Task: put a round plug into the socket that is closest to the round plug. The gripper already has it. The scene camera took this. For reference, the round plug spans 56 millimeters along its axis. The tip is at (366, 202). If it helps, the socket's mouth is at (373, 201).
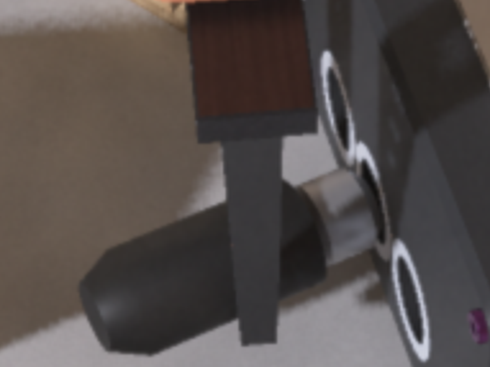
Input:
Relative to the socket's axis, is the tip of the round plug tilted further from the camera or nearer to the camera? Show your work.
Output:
If it were straight, the round plug would be seen about 79° from end-on
It's seen about 72° from end-on
Its back end leans 79 - 72 = 7° nearer to the camera, so its tip points further from the camera
Answer: Further
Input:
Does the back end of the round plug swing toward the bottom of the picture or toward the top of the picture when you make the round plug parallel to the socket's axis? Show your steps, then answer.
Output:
Tip at (366, 202)
50 mm back along its center line: (124, 304)
If it were straight, that would be at (105, 263)
The difference has a component of 44.5 px toward the bottom of the picture
At about 5.49 px/mm, that's 44.5 / 5.49 = 8.1 mm
Its back end leans asin(8.1 / 50) = 9° that way, so its tip points toward the top of the picture
Answer: Up
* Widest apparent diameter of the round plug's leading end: 60 px
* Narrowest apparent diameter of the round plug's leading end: 18 px
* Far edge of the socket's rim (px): (365, 203)
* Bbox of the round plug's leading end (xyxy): [352, 175, 381, 230]
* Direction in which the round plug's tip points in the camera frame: [0.88, -0.37, 0.30]
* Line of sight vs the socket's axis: 79°
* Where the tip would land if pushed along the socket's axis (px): (373, 201)
